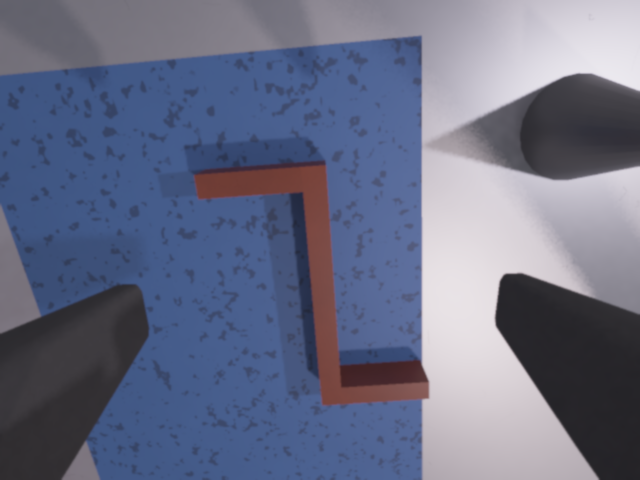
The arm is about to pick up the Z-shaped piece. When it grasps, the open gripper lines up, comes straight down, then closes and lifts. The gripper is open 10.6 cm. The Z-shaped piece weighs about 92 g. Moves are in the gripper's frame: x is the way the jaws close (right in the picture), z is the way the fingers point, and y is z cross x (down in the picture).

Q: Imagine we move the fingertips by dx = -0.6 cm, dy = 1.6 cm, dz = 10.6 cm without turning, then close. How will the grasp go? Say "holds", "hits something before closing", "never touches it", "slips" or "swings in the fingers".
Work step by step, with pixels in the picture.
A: Open fingertips: (219, 244) and (401, 239)
Their height above the table: 3.2 cm
Way in: clear.
Between the pads: nothing. They close 0.7 cm short of it.
Answer: never touches it
